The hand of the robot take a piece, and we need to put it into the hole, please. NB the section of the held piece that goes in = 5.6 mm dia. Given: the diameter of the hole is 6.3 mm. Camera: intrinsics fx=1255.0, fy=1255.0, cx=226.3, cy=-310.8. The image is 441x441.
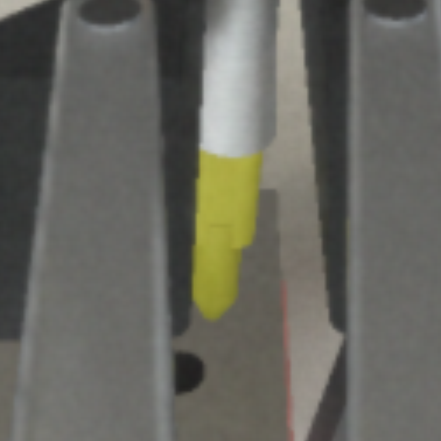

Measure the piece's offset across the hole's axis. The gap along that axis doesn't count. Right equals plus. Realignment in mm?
-4.2 mm
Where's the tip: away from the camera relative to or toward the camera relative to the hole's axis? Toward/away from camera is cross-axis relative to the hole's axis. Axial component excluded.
away
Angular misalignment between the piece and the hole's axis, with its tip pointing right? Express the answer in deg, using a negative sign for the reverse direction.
-6
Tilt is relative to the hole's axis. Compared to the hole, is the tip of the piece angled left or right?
Left.
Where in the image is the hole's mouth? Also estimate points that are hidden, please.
(177, 372)
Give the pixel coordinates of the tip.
(211, 311)
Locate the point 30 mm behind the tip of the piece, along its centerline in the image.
(232, 94)
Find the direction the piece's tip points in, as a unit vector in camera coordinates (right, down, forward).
[-0.08, 0.95, 0.30]
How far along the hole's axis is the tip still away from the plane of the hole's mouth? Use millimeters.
3.5 mm
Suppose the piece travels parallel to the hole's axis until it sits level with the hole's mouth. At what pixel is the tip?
(212, 336)
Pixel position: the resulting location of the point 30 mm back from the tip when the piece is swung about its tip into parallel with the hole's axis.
(203, 88)
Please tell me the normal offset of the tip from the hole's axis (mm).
6.6 mm
